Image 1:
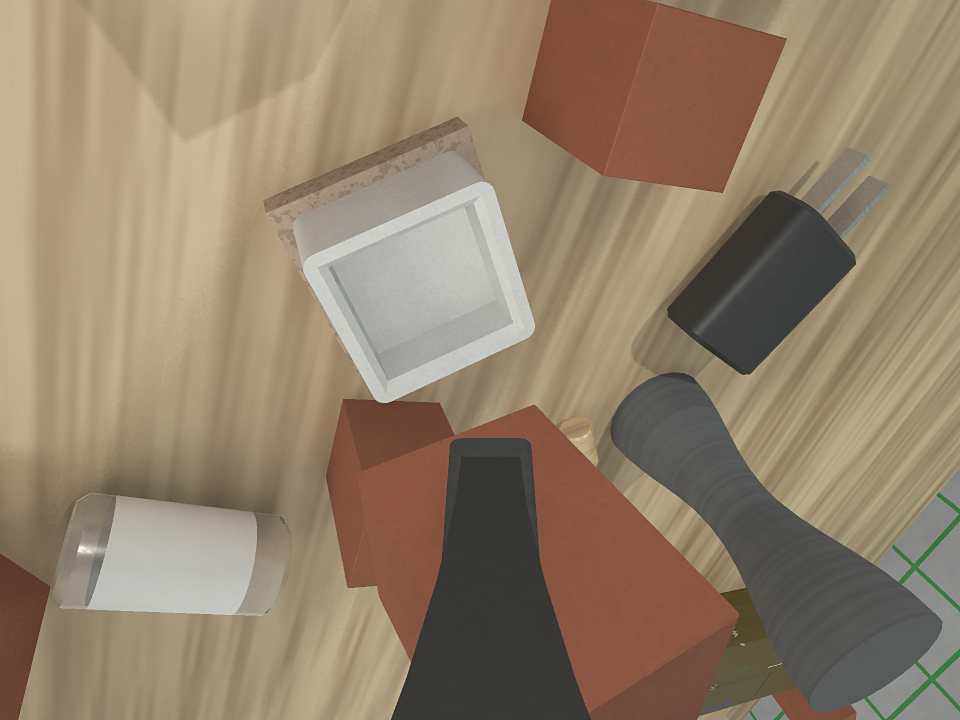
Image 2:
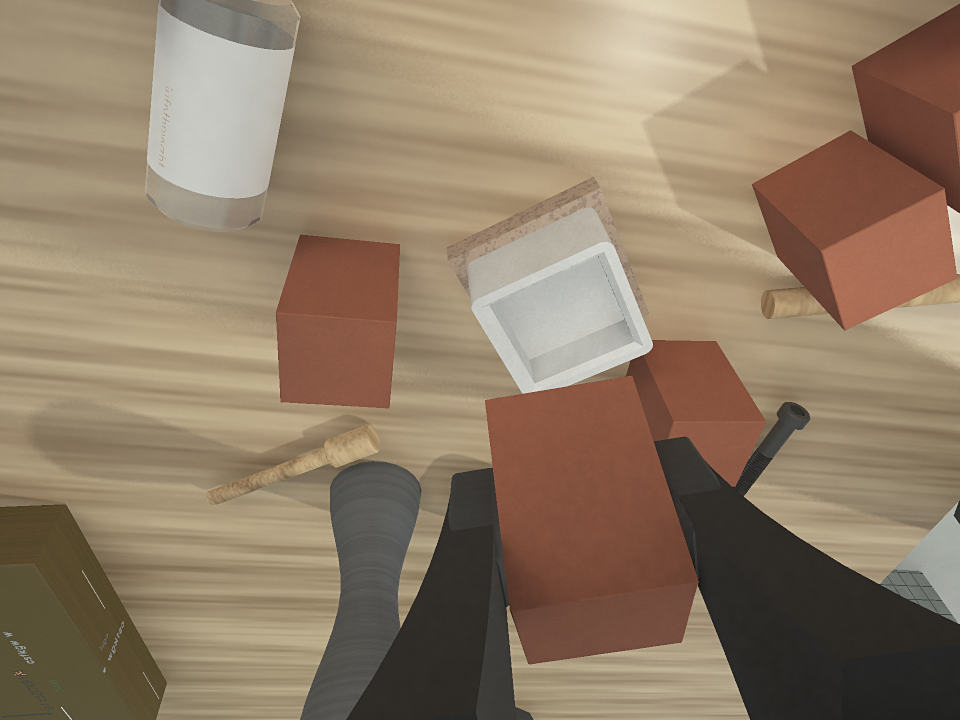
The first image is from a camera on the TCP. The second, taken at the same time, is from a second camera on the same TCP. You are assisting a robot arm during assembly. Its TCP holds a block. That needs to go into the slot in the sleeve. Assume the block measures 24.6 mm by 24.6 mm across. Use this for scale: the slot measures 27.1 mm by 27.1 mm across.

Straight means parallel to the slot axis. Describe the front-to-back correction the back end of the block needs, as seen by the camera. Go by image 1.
Leaning toward the camera
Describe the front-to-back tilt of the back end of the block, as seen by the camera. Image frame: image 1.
Leaning away from the camera
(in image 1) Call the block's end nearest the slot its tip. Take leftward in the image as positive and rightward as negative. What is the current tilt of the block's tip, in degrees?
10°
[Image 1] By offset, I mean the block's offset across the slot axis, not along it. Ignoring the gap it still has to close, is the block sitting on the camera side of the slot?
No
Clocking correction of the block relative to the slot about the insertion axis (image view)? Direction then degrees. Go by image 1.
CCW 16 deg
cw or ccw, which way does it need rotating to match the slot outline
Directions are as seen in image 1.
ccw
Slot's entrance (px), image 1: (430,301)
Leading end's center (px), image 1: (453,502)
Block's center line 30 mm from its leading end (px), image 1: (588,697)
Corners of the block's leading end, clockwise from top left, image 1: (356,471), (533,403), (527,525), (378,595)
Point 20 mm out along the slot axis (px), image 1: (463,361)
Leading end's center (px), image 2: (562,428)
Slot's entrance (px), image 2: (565,327)
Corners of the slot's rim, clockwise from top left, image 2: (489,309), (600,259), (636,345), (535,387)
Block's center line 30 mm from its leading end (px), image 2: (596,593)
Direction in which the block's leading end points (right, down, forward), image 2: [-0.09, -0.75, 0.66]
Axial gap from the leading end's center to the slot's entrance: 41 mm
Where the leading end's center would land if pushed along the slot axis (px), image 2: (530,305)
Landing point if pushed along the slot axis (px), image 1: (390,344)
